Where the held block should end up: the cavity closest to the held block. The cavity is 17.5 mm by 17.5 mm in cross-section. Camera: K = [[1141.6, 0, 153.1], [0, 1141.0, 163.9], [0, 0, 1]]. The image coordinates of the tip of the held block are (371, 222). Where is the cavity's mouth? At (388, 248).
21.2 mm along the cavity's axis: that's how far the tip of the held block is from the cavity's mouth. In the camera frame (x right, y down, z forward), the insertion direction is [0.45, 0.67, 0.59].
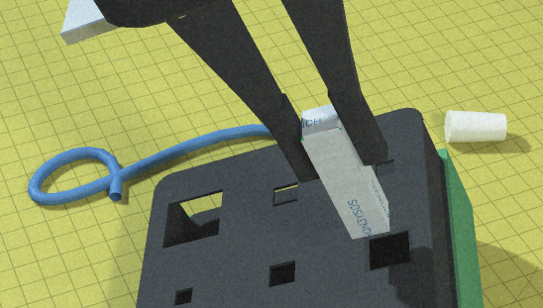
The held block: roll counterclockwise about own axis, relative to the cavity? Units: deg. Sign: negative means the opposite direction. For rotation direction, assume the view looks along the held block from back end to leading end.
0
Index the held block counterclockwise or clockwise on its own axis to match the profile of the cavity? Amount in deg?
0°
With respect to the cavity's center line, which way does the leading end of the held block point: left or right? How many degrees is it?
left, 1°
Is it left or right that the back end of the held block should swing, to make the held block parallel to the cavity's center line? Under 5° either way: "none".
none
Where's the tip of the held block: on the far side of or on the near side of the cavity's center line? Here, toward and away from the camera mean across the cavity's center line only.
near side
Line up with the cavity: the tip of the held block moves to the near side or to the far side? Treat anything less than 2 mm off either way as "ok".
far side
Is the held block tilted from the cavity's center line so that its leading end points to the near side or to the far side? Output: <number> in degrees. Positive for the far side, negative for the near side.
2
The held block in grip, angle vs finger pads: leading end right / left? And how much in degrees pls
left, 2°
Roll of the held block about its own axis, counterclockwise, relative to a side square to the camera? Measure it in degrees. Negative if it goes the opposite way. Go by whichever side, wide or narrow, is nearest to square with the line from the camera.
-18
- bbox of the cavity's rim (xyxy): [367, 228, 409, 269]
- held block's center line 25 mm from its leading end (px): (351, 182)
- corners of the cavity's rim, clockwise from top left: (367, 238), (407, 228), (409, 260), (368, 269)
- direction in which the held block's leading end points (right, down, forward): [0.43, 0.66, 0.62]
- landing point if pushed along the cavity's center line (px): (388, 254)
